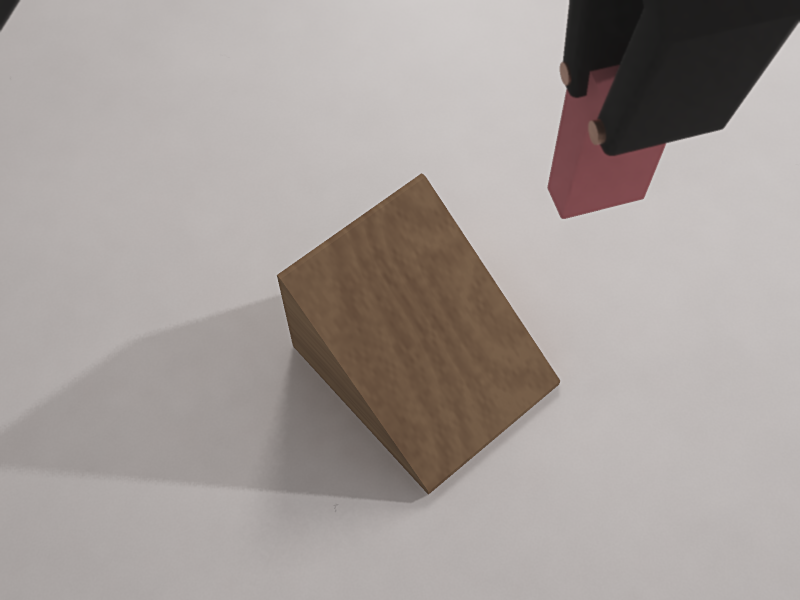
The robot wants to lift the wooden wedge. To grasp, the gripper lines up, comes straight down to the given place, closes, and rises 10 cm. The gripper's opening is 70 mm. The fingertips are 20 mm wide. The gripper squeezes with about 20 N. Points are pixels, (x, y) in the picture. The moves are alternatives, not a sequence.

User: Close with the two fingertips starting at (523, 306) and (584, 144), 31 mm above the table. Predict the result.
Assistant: The fingers miss it, and close on air.

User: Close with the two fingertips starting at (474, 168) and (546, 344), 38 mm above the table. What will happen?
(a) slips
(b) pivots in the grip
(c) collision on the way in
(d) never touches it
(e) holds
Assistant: d
